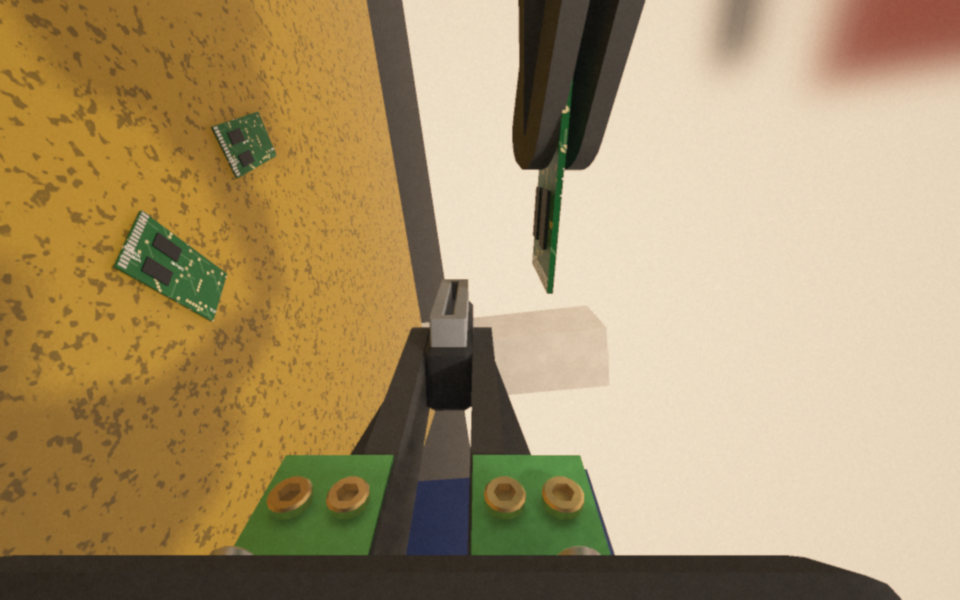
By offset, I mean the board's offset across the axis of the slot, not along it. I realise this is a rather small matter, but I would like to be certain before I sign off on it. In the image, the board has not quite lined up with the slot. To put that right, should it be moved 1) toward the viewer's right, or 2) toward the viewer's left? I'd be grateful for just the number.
2

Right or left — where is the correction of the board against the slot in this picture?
Left

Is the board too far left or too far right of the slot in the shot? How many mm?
Right, 24.8 mm

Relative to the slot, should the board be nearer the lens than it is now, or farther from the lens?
Nearer

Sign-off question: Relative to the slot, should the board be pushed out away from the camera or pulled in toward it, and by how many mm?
In toward the camera, 6.3 mm

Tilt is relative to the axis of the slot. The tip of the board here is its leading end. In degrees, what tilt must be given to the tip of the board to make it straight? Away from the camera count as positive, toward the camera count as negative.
-2°

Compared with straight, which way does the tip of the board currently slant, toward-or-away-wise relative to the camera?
Away from the camera

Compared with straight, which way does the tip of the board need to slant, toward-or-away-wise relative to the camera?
Toward the camera

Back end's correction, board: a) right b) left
b

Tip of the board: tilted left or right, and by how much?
Left by 2°
